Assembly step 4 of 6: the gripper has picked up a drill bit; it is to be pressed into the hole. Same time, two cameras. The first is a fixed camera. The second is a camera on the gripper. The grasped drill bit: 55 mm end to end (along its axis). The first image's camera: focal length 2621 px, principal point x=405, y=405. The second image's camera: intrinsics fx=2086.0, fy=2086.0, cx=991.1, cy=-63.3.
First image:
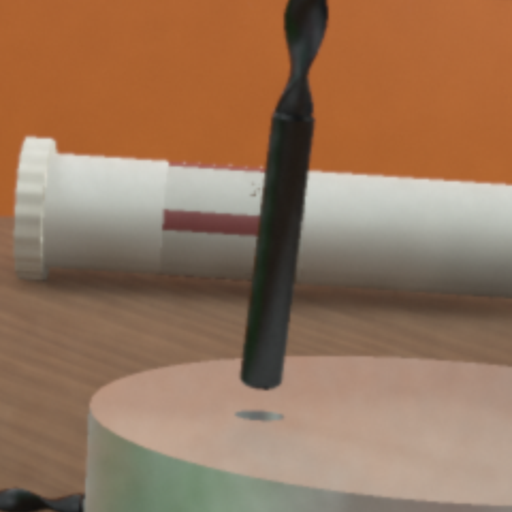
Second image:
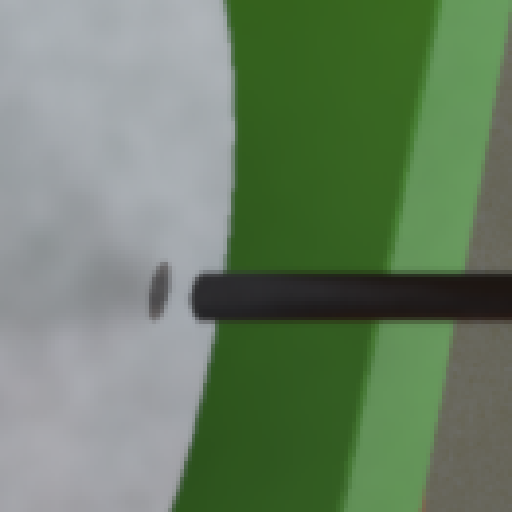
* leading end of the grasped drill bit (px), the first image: x=260, y=384
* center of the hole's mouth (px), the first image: x=259, y=415
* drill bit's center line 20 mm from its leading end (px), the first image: x=287, y=164
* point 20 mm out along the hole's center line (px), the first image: x=273, y=191
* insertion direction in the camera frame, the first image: [-0.07, 0.98, 0.19]
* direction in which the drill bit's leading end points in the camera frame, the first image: [-0.13, 0.95, 0.30]
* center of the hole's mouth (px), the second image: x=159, y=291
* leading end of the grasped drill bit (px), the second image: x=197, y=297
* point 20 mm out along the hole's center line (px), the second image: x=430, y=321
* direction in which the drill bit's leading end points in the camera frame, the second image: [-1.00, 0.00, 0.00]
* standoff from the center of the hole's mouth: 2.8 mm
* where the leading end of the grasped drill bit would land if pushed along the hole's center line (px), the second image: x=159, y=292
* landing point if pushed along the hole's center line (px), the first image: x=258, y=415
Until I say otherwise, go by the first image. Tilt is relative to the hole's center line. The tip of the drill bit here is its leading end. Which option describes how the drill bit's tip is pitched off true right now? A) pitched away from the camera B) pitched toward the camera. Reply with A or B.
A
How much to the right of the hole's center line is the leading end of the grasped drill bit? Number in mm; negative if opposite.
-0.1
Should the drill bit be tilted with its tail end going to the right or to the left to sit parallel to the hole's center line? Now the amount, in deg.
3 degrees left
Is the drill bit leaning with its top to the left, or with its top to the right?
Top to the right
